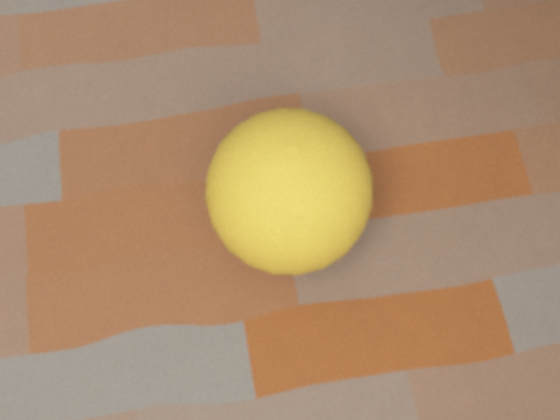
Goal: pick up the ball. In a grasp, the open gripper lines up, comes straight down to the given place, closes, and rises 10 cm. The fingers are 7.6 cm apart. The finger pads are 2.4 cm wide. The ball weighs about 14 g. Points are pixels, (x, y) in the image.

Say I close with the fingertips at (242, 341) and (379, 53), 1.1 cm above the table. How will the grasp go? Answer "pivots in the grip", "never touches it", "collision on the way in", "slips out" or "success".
success
